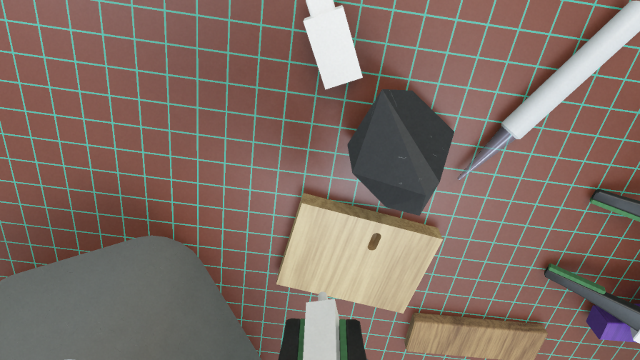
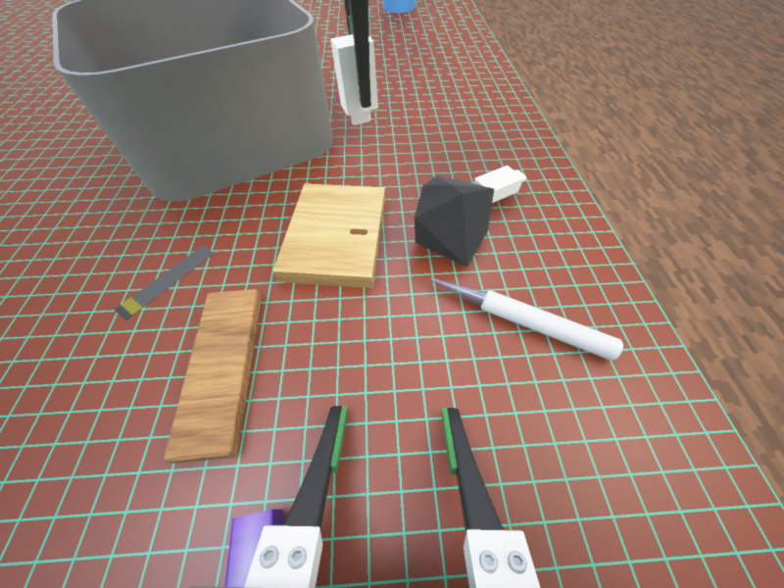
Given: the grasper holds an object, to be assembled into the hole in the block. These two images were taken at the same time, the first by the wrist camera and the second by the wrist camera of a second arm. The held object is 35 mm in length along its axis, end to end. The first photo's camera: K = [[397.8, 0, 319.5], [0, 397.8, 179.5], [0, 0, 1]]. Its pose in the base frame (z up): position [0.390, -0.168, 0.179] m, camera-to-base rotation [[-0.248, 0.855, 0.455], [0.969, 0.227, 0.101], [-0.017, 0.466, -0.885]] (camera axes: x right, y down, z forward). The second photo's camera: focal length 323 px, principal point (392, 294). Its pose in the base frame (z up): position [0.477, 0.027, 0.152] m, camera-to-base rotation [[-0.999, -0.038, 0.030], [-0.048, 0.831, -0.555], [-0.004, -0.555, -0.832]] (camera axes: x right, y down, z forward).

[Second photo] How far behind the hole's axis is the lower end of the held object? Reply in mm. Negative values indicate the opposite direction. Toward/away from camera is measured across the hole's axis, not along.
26.6
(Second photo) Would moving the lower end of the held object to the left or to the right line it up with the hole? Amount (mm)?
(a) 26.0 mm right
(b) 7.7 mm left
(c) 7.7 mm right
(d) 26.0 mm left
b
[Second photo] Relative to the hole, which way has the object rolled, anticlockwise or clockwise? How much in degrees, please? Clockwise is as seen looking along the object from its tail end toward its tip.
26.6 degrees anticlockwise
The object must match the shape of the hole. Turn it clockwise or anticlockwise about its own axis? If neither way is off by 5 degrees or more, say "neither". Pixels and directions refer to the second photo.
clockwise
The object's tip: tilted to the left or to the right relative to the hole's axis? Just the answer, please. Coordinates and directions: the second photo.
right
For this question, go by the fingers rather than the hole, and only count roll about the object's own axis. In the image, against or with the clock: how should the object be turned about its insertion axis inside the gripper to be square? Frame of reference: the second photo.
with the clock
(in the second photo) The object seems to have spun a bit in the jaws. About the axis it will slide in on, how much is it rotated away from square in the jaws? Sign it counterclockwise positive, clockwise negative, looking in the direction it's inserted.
10.7°
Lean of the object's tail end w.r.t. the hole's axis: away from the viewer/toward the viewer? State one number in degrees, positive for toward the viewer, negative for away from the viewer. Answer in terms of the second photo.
0.5
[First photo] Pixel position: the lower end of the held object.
(324, 300)
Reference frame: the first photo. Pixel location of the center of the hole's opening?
(374, 241)
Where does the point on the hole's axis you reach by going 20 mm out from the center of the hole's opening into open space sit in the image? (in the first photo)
(378, 267)
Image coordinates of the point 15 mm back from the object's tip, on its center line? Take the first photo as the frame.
(324, 331)
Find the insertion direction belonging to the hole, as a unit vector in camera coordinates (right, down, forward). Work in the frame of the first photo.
[0.02, -0.47, 0.88]
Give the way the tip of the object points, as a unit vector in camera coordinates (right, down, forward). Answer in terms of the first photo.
[0.01, -0.50, 0.87]
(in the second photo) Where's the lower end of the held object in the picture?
(361, 121)
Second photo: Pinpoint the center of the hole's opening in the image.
(358, 231)
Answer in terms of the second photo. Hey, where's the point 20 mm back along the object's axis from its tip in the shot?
(356, 79)
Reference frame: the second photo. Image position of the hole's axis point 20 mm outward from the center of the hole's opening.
(355, 206)
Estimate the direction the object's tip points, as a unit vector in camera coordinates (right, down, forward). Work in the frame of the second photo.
[0.04, 0.54, 0.84]
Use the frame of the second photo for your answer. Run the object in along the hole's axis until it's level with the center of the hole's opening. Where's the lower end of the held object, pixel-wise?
(367, 201)
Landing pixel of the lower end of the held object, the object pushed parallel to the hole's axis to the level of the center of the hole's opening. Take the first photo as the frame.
(324, 225)
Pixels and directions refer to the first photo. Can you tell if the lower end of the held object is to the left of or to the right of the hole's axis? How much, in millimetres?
24.7 mm left
